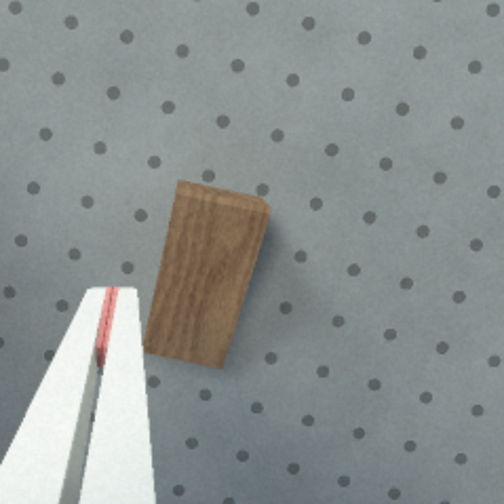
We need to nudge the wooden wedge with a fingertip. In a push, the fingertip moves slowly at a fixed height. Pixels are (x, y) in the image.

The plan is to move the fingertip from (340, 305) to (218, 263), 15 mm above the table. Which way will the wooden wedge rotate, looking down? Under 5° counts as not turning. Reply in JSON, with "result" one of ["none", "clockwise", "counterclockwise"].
{"result": "none"}

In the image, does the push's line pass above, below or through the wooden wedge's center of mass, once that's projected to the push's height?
Through it

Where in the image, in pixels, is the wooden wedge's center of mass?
(206, 257)

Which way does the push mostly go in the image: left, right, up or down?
left
